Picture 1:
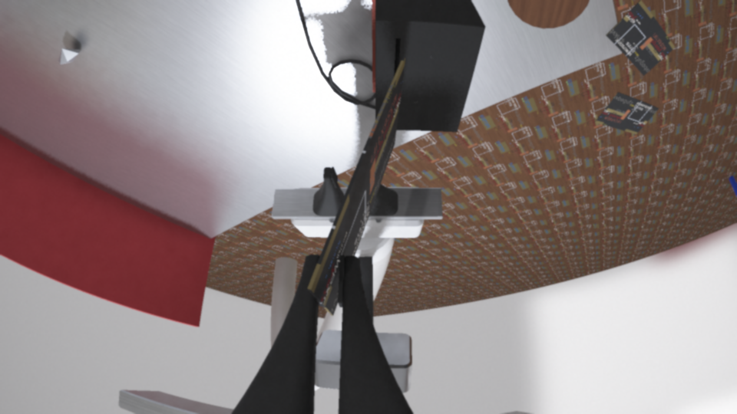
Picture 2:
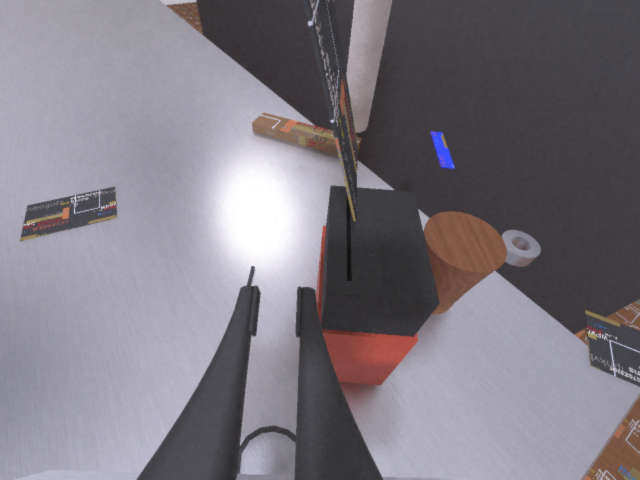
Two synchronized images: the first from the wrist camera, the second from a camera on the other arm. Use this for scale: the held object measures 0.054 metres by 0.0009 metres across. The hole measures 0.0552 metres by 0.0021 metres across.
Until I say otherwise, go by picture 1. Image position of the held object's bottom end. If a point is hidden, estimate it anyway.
(398, 106)
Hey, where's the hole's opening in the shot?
(395, 84)
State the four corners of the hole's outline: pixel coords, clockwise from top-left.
(395, 38), (400, 38), (395, 121), (391, 121)
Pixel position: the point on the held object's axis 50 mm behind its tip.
(360, 207)
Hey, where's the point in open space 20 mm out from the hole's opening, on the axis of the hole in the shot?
(397, 111)
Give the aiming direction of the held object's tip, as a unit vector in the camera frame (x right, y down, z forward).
[0.31, -0.86, 0.41]
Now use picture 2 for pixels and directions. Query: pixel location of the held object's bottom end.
(356, 179)
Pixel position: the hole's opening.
(348, 234)
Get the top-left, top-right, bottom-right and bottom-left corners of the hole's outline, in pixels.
(346, 197), (350, 197), (351, 280), (347, 280)
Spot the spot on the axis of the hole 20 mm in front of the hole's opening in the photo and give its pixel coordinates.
(354, 204)
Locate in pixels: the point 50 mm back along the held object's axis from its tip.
(334, 62)
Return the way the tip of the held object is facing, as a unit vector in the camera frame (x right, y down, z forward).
[0.26, 0.59, 0.76]
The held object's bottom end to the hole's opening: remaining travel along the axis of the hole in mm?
26 mm
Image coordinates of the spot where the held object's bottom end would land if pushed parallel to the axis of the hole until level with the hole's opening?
(348, 220)
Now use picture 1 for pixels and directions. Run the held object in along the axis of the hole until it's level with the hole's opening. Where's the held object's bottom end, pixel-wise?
(396, 69)
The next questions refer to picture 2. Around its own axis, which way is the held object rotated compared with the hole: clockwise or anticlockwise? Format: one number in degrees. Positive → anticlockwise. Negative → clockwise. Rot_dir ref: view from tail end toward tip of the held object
-2
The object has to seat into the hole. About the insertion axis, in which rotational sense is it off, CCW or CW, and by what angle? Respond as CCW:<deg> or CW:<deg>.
CW:2
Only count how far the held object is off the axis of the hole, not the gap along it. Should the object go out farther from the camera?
No
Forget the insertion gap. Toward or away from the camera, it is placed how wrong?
Too far away from the camera
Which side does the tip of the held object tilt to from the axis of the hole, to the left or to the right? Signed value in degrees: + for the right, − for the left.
+16
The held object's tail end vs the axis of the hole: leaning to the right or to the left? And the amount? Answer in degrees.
left, 16°
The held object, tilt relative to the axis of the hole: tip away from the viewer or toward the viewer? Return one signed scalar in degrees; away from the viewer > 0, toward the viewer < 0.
+6
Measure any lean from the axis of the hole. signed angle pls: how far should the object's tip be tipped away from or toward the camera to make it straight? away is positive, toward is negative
-6°
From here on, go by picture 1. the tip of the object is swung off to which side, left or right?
right
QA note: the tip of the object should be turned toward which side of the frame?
Left
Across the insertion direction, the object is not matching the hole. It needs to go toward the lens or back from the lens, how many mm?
Back from the lens, 10 mm.
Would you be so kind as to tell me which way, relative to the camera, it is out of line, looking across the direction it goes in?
Toward the camera
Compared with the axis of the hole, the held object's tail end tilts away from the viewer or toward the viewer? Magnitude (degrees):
away, 1°
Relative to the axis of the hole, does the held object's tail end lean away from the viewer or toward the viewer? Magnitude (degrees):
away, 1°
